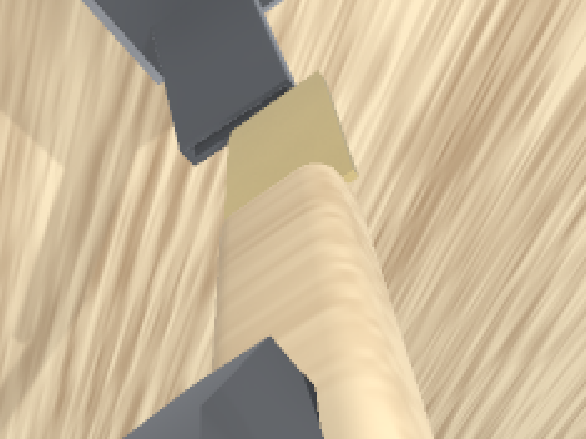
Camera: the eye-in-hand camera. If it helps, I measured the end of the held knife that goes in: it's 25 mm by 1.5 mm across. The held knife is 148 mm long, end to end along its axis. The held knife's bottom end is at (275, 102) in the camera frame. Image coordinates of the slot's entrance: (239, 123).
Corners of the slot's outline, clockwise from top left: (188, 150), (285, 88), (291, 96), (196, 158)
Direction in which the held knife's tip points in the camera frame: [0.00, -0.34, 0.94]
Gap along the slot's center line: 1.0 mm
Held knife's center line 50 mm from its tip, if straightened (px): (337, 255)
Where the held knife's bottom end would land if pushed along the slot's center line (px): (274, 99)
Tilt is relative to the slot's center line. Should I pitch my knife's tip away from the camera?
No.
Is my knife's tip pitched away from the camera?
Yes.
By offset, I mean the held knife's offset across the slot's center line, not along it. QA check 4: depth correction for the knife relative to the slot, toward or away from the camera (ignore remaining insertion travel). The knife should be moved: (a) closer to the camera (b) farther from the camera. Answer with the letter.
b
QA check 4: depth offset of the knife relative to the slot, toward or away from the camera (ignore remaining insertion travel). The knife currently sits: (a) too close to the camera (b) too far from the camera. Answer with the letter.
a
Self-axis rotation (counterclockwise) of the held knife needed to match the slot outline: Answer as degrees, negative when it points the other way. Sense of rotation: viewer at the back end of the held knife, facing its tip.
-2
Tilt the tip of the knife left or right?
Left
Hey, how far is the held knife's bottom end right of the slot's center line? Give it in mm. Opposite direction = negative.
9.2
